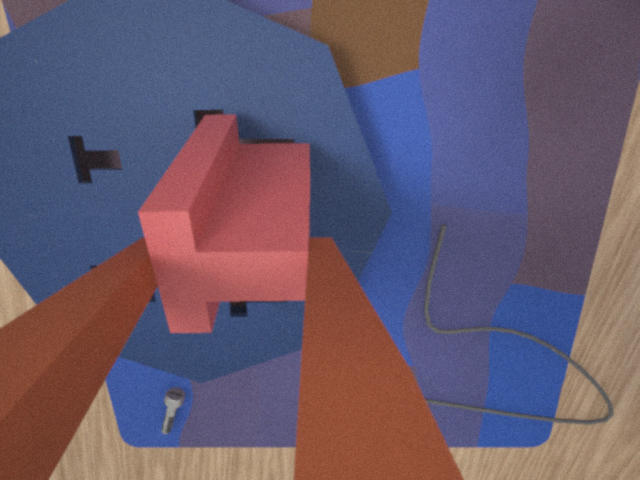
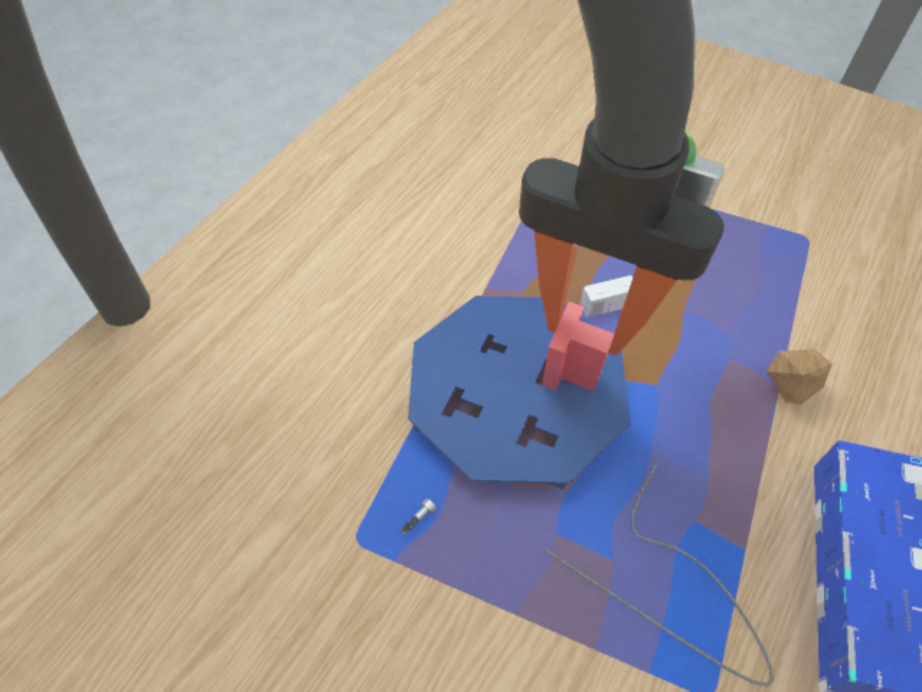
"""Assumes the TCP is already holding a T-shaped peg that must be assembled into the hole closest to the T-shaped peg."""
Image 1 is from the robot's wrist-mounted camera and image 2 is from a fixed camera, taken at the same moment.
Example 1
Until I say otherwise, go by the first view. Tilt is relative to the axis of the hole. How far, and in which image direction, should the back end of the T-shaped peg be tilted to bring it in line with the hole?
2.0° to the left
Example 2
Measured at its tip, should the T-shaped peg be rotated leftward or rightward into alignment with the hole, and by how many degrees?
Rightward, 2.0°
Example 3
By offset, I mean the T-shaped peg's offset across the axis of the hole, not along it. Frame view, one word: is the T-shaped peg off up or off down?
down
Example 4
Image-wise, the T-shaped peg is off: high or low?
Low
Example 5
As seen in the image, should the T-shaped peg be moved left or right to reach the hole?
Left
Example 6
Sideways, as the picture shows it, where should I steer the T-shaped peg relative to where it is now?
Further left
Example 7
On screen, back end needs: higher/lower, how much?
Higher, 10.3°
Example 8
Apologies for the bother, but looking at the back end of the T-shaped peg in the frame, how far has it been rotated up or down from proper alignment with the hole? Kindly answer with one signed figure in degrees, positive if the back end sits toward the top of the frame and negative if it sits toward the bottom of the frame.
-10.3°
